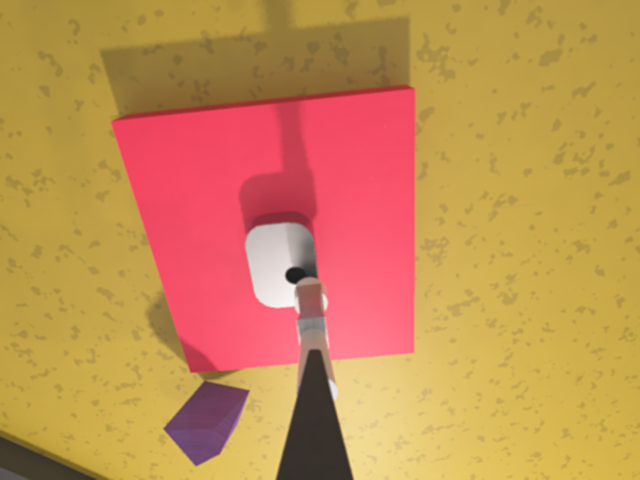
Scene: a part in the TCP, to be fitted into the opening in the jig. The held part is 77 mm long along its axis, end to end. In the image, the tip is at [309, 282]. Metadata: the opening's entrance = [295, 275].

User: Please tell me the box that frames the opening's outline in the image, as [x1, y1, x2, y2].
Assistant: [285, 267, 305, 284]

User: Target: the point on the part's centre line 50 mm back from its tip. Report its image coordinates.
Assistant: [313, 344]

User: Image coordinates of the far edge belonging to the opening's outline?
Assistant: [295, 284]

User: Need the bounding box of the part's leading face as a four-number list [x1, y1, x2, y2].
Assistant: [300, 274, 318, 290]

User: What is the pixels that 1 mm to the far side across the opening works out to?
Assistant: 1.7

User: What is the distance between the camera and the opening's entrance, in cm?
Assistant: 21.3 cm

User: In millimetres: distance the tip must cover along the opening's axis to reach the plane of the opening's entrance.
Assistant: 0.4 mm

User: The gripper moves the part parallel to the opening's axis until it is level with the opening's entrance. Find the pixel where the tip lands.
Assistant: [309, 282]

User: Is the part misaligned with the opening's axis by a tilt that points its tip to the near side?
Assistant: No

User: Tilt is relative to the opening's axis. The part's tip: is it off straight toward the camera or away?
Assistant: Away, by 3°.

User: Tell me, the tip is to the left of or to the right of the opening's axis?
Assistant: Right

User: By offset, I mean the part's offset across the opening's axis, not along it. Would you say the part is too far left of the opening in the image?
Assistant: No

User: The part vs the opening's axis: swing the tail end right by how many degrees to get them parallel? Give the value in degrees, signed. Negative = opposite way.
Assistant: -2

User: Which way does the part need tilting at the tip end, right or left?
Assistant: Right

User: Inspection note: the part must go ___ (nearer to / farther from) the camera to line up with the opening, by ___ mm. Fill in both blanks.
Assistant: Nearer to, 3.7 mm

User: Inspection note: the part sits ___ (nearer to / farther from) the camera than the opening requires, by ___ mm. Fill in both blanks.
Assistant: Farther from, 3.7 mm
